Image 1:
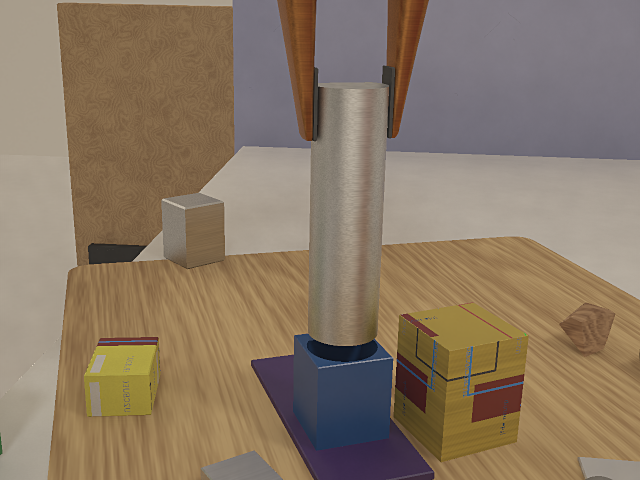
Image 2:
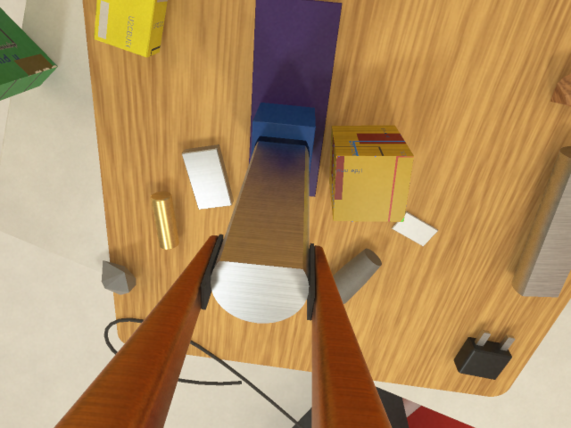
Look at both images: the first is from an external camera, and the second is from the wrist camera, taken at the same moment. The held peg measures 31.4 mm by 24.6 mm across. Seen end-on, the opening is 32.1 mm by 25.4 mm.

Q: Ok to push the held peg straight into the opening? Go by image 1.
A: Yes. It's lined up and straight, so push it straight in.
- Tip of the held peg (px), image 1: (342, 331)
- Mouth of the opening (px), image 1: (342, 345)
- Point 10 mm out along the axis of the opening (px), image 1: (342, 325)
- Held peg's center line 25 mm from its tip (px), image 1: (344, 278)
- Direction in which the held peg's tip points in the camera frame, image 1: [-0.02, 0.95, 0.30]
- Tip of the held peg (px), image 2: (280, 158)
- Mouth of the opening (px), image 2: (281, 153)
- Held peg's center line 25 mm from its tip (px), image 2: (277, 177)
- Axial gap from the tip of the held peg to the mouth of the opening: 7.2 mm
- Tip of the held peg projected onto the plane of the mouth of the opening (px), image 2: (281, 153)
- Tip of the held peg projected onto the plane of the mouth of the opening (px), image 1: (342, 345)
